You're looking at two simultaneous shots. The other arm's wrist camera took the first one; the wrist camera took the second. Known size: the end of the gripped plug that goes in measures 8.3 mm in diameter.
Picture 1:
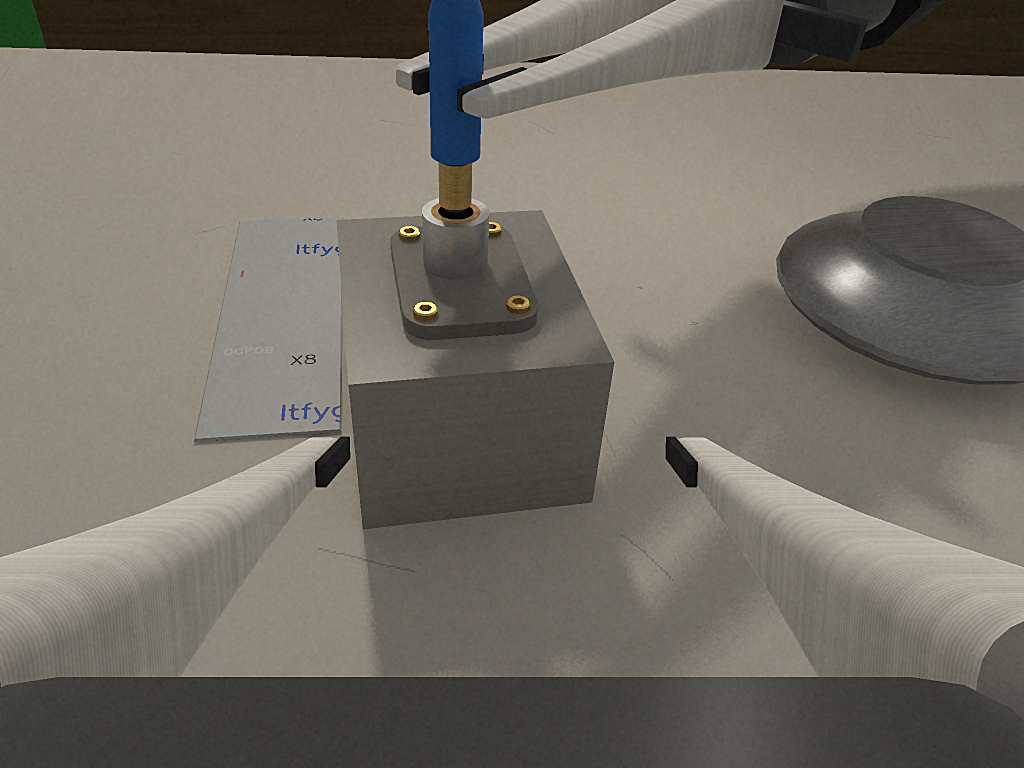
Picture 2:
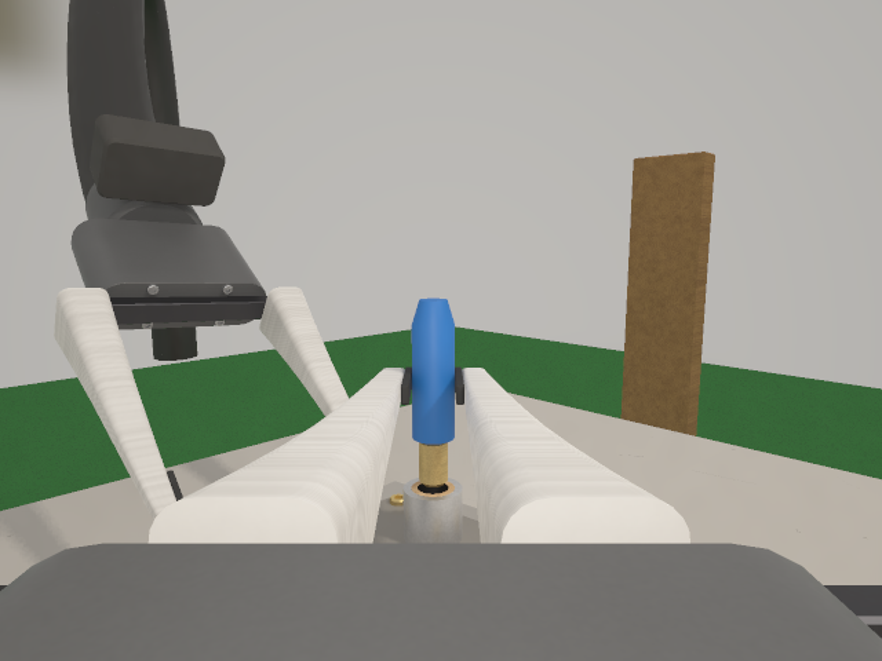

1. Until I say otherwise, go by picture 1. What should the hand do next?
It's lined up and straight, so push it straight in.
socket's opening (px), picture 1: (455, 211)
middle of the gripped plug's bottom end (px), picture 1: (455, 207)
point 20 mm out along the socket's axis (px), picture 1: (456, 136)
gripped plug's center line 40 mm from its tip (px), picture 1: (455, 44)
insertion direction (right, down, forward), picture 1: [-0.05, 0.77, 0.63]
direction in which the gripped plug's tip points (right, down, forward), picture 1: [-0.05, 0.78, 0.63]
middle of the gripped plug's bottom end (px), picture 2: (433, 483)
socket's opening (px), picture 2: (433, 487)
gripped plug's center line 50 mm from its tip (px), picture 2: (433, 312)
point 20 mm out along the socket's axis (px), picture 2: (432, 421)
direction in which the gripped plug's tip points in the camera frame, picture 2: [0.00, 0.99, 0.15]
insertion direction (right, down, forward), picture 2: [0.00, 0.99, 0.15]
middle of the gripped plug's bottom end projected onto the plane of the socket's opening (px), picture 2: (433, 487)
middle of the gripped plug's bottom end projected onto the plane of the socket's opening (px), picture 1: (455, 211)
